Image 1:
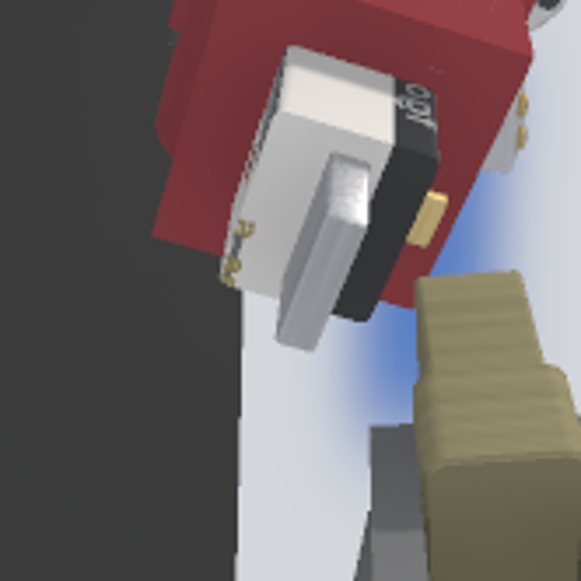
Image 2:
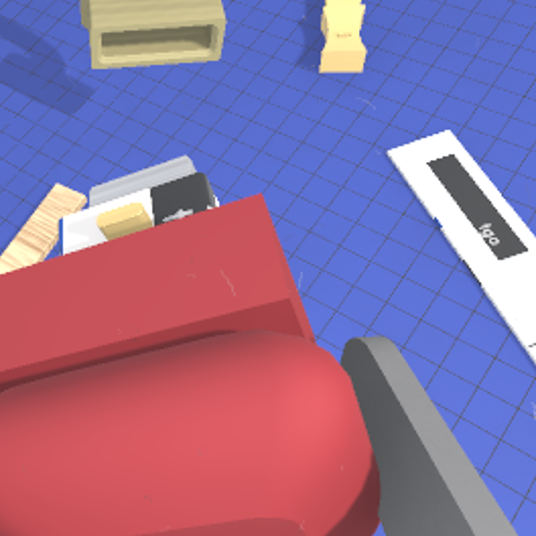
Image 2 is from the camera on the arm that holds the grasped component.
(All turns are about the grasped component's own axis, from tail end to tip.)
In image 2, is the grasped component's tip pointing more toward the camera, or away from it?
Away
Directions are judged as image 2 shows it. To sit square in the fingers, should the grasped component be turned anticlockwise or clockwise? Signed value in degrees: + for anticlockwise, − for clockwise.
-22
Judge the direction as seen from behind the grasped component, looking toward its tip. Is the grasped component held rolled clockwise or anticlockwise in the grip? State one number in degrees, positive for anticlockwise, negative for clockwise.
+22
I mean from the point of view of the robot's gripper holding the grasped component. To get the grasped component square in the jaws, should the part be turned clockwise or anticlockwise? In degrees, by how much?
Clockwise, 22°
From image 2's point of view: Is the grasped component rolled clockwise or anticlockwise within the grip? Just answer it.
Anticlockwise
